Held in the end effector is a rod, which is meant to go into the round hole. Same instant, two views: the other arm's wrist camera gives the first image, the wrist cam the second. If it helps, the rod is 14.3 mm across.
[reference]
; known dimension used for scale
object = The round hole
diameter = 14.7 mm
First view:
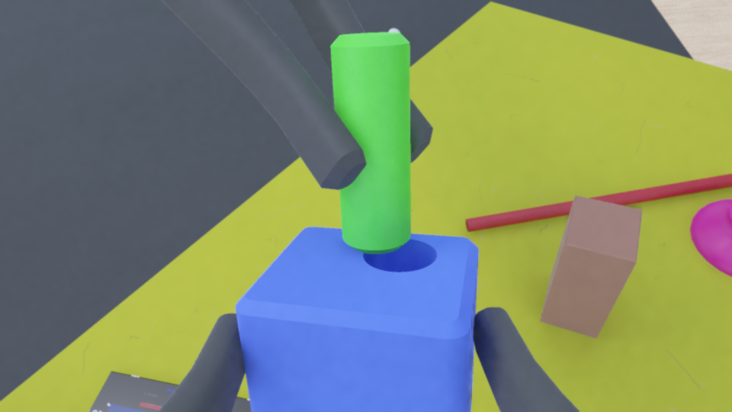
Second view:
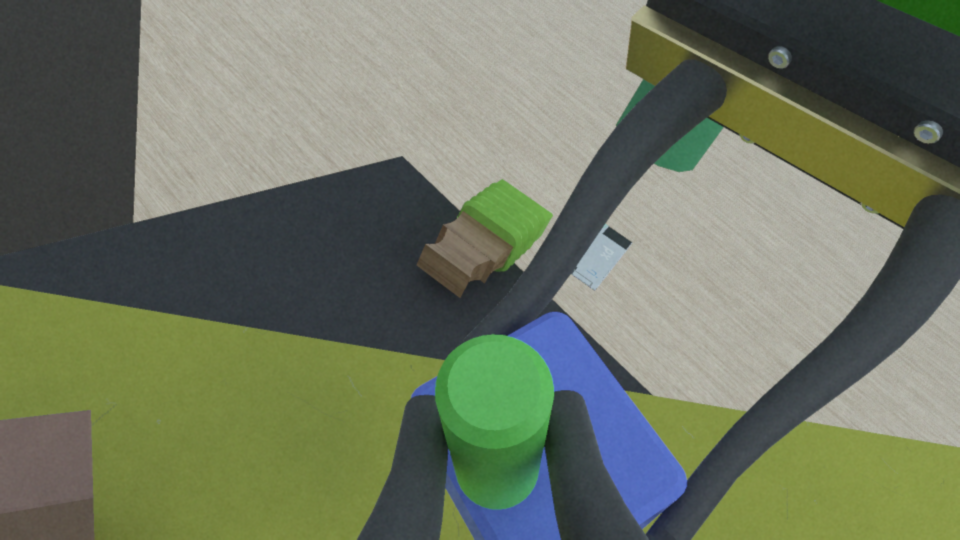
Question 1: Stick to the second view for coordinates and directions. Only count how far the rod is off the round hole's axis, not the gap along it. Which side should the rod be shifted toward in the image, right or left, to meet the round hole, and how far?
Right, 0.8 mm
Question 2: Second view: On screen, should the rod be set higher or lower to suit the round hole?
higher
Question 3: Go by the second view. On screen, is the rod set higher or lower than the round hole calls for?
lower
